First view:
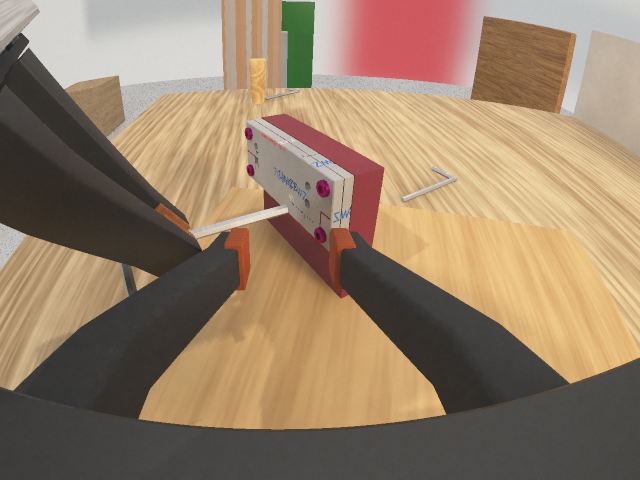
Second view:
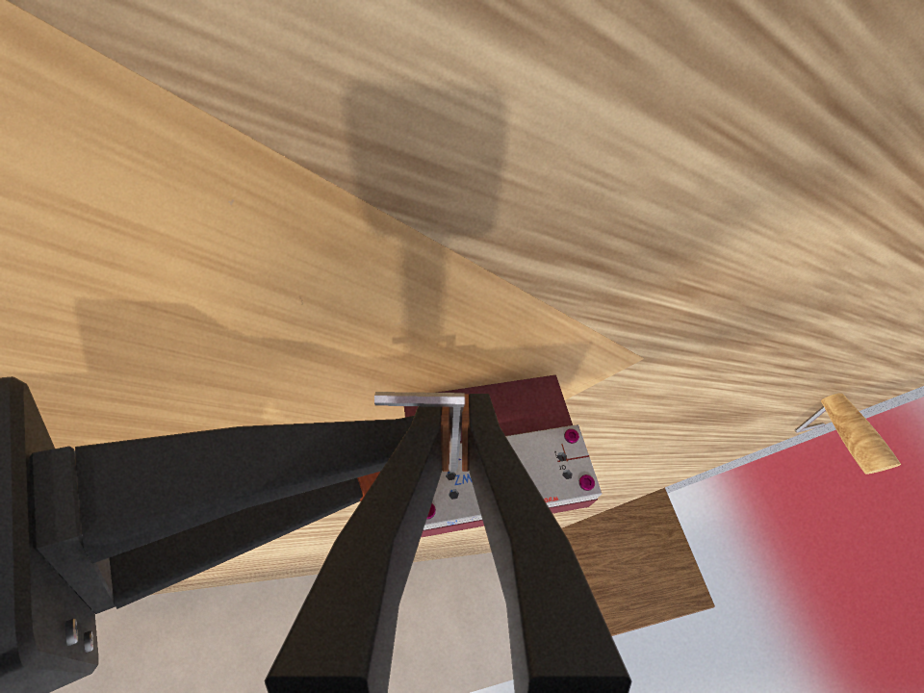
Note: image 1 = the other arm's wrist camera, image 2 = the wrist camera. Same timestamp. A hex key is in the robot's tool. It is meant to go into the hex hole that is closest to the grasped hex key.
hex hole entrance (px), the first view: (307, 203)
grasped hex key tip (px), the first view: (286, 209)
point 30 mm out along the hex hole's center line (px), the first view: (241, 223)
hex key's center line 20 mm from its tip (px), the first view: (241, 221)
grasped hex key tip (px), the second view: (453, 468)
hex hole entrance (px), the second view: (450, 475)
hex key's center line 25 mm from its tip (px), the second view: (454, 448)
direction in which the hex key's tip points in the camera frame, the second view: [-0.04, 0.54, 0.84]
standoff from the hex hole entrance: 0.0094 m
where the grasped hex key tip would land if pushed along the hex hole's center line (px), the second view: (453, 474)
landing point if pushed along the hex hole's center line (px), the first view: (306, 203)
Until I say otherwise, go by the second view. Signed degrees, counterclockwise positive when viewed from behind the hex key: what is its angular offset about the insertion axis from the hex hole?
-10
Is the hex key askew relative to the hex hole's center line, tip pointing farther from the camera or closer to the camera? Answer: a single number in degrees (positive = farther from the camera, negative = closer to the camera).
+1
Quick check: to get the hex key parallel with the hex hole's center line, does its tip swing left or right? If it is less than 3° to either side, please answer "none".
none
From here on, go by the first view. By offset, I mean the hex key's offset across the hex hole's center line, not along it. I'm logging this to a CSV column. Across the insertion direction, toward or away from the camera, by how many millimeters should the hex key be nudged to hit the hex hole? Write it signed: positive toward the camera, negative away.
1.0
